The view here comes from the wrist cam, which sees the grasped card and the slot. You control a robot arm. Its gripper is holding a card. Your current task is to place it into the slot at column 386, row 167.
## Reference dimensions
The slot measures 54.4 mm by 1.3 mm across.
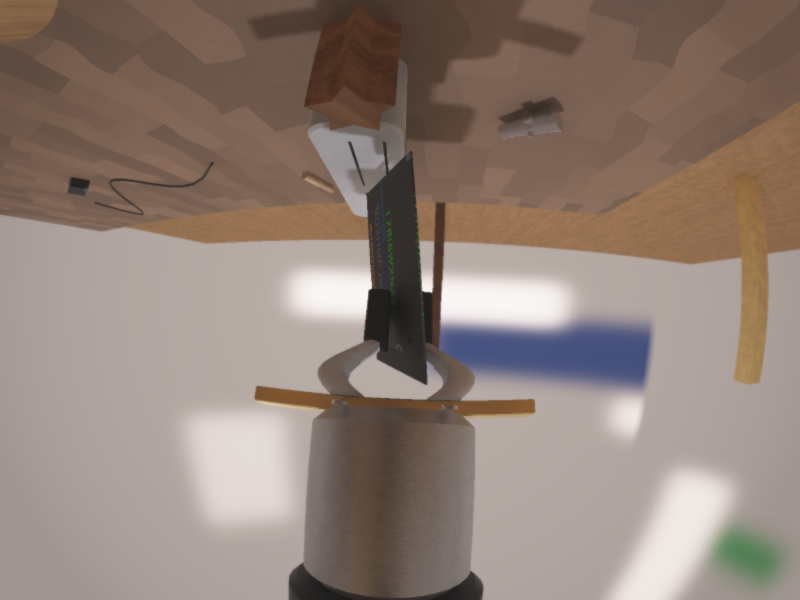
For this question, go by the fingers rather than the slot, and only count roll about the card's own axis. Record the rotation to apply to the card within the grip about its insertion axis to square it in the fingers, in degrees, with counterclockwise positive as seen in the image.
+23°
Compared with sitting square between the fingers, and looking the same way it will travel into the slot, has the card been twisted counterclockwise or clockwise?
clockwise
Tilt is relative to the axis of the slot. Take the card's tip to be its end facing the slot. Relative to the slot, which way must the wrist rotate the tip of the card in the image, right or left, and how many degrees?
Right, 6 degrees
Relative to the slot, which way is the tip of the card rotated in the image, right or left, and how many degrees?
Left, 6 degrees
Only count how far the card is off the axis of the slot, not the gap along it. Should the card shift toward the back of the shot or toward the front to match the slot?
Toward the back
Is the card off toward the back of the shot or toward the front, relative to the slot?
Toward the front
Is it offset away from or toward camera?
Toward
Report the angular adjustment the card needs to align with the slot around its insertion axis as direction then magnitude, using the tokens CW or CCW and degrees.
CCW 23
